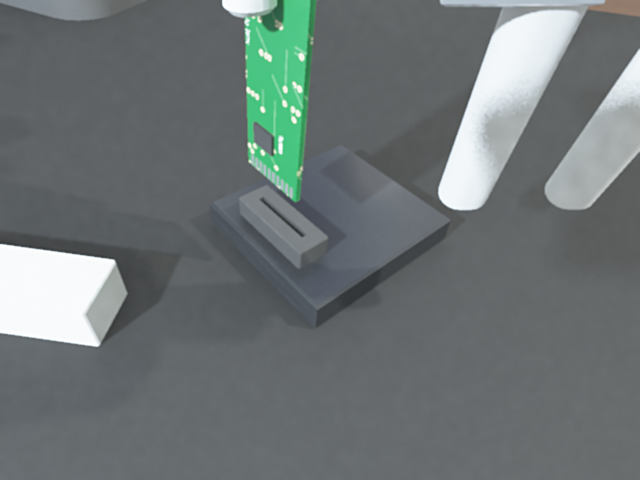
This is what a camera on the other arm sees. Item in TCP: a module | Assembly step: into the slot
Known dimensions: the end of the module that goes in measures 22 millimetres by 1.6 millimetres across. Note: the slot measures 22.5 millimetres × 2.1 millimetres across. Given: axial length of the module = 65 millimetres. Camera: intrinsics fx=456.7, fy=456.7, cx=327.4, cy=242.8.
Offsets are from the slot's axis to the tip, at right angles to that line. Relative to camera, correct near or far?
Far
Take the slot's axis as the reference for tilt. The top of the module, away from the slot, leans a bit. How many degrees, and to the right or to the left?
2° to the right
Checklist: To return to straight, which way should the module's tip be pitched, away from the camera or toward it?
The tip should be pitched 2° toward the camera.
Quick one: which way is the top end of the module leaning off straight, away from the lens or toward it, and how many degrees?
Toward the lens, 2°
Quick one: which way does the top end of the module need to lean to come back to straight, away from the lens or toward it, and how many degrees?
Away from the lens, 2°
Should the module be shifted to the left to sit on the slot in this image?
No
